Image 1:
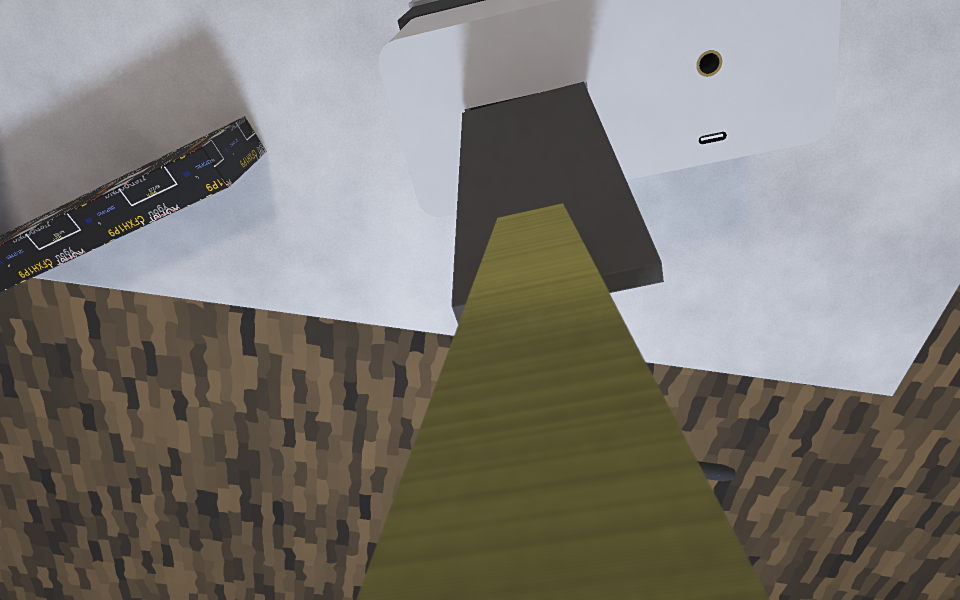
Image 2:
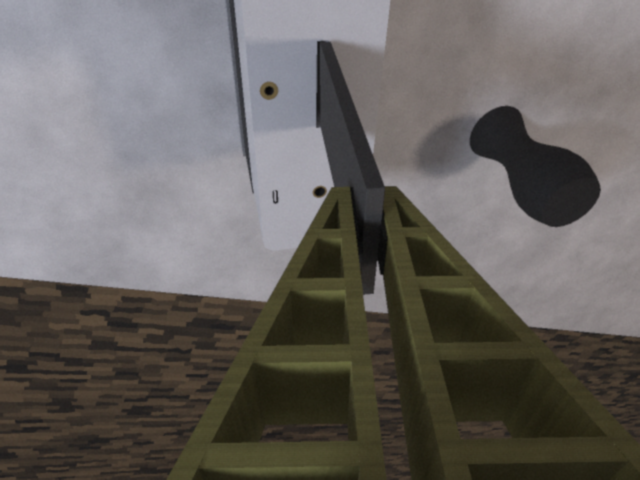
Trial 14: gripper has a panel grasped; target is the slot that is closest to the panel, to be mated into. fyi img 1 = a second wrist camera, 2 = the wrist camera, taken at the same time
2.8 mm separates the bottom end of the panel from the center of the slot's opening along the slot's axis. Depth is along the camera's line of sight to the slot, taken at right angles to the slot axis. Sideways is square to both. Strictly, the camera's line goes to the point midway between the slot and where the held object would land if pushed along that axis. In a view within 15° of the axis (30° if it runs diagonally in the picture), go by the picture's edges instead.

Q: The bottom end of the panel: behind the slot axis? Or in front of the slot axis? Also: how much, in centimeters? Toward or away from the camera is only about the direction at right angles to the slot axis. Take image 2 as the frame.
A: 0.0 cm
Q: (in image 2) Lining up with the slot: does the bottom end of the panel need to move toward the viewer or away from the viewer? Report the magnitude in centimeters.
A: 0.0 cm
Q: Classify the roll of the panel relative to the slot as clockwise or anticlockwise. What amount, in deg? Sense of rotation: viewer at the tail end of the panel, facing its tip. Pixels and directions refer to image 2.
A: Anticlockwise, 1.8 degrees
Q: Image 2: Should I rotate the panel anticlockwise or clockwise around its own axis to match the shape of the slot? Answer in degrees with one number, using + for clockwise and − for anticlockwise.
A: 1.8
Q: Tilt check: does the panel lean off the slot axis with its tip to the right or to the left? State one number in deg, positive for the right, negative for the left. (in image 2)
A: 5.6
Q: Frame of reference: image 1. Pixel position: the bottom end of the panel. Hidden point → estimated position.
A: (523,104)
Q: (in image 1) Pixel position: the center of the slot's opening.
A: (526,103)
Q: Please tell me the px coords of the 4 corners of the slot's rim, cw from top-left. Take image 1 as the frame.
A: (464,109), (586,81), (589,98), (468,125)
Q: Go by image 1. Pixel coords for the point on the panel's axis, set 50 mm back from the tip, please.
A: (535,175)
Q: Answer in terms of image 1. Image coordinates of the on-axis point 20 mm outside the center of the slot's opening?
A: (528,120)
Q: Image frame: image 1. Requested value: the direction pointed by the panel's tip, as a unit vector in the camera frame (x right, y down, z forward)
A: [0.00, -0.59, 0.81]
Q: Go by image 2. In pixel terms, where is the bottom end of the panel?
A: (325,87)
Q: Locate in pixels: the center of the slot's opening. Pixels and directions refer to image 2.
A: (322,86)
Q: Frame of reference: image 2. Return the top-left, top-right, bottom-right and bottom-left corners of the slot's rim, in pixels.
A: (316,40), (329,40), (326,127), (315,128)
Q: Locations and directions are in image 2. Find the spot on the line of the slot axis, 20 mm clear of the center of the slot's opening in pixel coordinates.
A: (333,107)
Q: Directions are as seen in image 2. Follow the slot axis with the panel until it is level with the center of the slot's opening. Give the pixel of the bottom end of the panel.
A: (323,85)
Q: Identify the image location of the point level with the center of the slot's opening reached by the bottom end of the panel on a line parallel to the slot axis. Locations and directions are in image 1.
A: (523,101)
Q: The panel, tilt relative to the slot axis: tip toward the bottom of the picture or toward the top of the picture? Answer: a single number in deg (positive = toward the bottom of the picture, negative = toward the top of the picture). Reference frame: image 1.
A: -5.9
